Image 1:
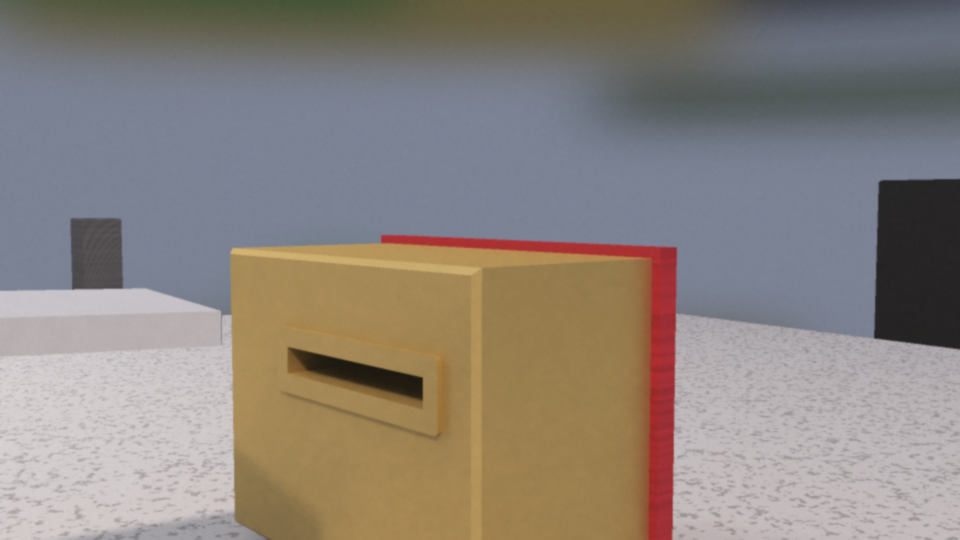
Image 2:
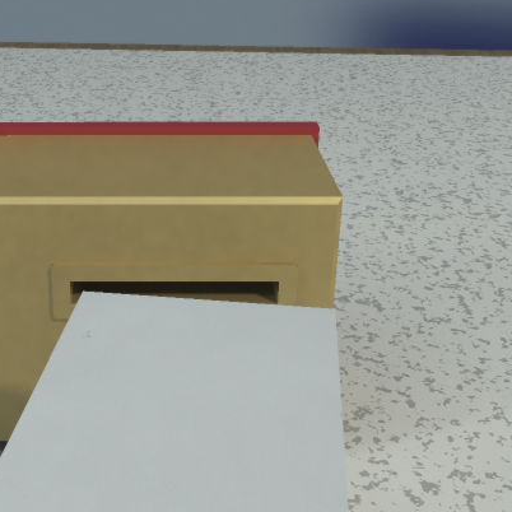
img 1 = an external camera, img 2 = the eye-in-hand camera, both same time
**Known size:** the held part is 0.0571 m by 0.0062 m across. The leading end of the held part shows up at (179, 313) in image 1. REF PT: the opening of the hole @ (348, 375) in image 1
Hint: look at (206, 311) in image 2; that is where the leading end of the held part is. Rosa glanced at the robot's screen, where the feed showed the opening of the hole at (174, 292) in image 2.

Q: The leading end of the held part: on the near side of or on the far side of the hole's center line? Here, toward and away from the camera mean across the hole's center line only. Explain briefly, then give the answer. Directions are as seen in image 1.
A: Image 1: tip at (179, 313), hole at (348, 375)
Image 2: tip at (206, 311), hole at (174, 292)
Let g be the gap along the axis, d the offset away from image 1's camera, and s the offset downward in image 1
s ≈ -17.2 mm
In image 1 it looks 32.0 mm out along the axis: 0.85 g + 0.53 d + 0.02 s = 32.0
In image 2 it looks 7.0 mm across the axis (right is positive): -0.99 d + 0.11 s = 7.0
Solving: g = 43.7 mm, d = -9.0 mm
=> near side

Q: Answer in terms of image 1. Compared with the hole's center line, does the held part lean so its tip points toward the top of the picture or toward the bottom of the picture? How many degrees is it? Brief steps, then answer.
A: Tip at (179, 313)
30 mm back along its center line: (15, 318)
If it were straight, that would be at (20, 325)
The difference has a component of 8.6 px toward the top of the picture
At about 5.45 px/mm, that's 8.6 / 5.45 = 1.6 mm
Its tail end leans asin(1.6 / 30) = 3° that way, so its tip points toward the bottom of the picture
=> down, 3 degrees

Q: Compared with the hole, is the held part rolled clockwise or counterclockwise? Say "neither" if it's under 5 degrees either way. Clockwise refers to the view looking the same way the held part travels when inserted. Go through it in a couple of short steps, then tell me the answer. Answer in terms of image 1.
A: Across its tip, its midline runs from (179, 329) to (179, 298)
Matched to the hole, that would run from (179, 329) to (179, 298)
So it's rolled about 0°
=> neither

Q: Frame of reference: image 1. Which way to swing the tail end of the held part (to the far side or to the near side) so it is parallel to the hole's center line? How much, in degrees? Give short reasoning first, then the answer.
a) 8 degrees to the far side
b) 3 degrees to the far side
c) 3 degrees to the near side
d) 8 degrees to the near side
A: If it were straight, the held part would be seen about 67° from end-on
It's seen about 75° from end-on
Its tail end leans 75 - 67 = 8° to the far side, so its tip points to the near side
=> d
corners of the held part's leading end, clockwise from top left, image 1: (146, 288), (222, 311), (222, 345), (146, 315)
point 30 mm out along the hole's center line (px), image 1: (231, 391)
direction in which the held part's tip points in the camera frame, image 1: [0.85, -0.01, 0.53]
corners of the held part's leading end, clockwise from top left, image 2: (83, 290), (335, 308), (333, 333), (83, 314)
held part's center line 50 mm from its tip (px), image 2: (178, 440)
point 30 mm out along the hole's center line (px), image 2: (177, 349)
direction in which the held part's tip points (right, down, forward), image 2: [0.18, -0.35, 0.92]
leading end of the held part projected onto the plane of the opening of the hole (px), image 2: (196, 232)
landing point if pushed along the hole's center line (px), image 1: (362, 299)
